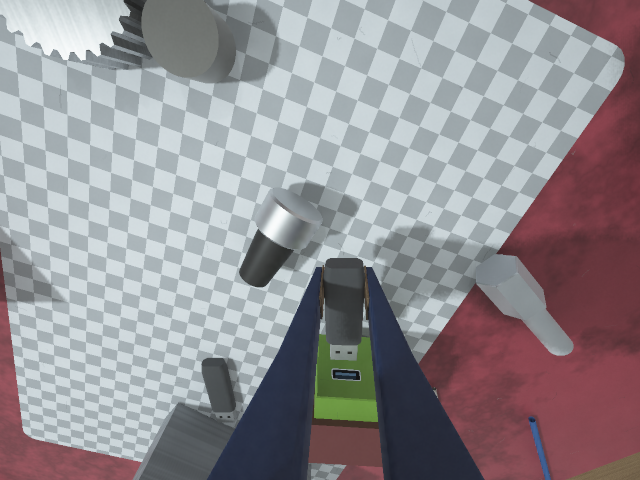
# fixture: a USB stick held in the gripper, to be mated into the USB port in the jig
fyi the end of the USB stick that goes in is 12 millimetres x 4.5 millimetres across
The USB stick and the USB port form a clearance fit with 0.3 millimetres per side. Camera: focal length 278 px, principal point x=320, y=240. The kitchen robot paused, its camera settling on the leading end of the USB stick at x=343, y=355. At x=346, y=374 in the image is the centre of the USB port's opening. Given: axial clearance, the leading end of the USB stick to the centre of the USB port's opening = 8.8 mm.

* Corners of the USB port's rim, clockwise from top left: x=332, y=369, x=359, y=371, x=360, y=380, x=332, y=378
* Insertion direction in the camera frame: [-0.07, 0.91, 0.41]
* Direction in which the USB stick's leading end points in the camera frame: [0.04, 0.84, 0.53]
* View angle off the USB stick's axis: 35°
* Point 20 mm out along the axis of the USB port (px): x=351, y=341
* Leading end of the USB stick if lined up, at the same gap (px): x=348, y=360
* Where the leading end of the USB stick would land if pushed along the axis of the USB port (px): x=341, y=369
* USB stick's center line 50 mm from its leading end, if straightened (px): x=357, y=259
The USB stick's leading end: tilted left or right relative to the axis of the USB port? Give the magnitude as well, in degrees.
Right, 5°
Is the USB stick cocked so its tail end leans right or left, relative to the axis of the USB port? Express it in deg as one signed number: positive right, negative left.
-5
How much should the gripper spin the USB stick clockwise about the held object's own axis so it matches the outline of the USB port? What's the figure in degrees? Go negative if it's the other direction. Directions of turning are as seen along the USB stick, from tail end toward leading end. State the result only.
-3
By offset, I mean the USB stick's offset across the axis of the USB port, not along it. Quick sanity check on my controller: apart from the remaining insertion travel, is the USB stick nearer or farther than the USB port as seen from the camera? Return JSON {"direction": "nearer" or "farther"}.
{"direction": "farther"}
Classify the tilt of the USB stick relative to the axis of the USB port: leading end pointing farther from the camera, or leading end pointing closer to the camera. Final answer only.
Farther
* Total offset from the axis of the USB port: 3 mm
